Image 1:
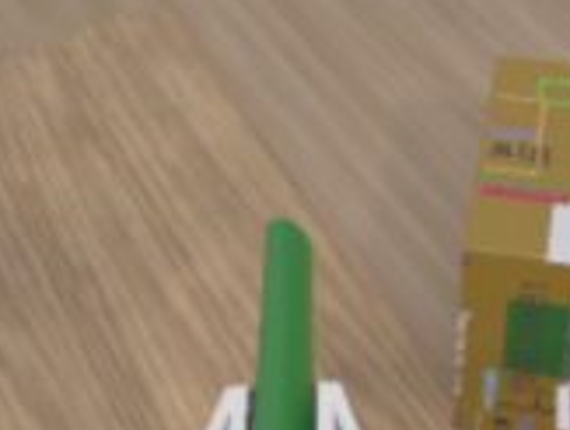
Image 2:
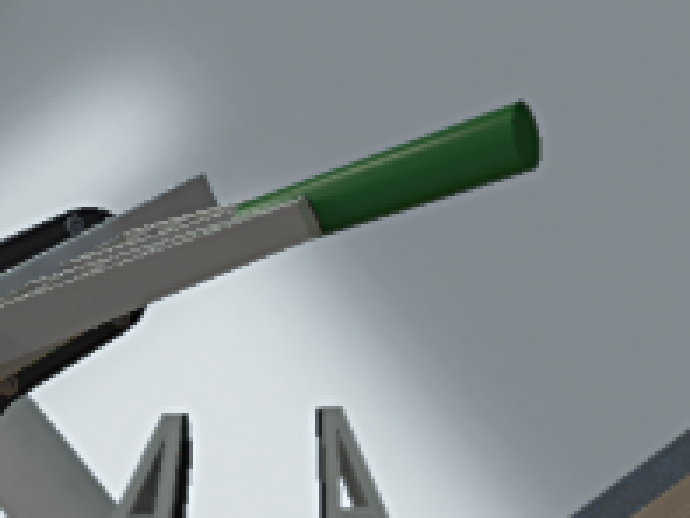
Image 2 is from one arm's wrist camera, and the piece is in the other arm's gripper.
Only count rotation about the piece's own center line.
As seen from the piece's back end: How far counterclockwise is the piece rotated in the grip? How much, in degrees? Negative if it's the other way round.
27
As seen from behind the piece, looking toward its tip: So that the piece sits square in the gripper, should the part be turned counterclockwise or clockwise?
clockwise
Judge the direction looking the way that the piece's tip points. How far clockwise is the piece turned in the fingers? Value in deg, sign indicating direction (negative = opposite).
-27
